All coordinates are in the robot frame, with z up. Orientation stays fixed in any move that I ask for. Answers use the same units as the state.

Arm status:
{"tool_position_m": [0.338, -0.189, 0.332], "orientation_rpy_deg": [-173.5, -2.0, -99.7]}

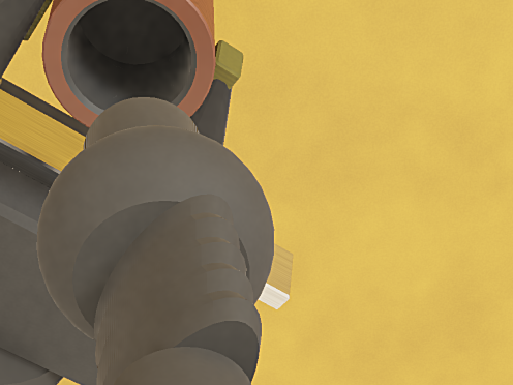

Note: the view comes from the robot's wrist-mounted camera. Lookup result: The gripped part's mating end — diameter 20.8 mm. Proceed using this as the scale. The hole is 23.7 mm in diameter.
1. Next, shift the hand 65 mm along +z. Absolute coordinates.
[0.338, -0.189, 0.397]
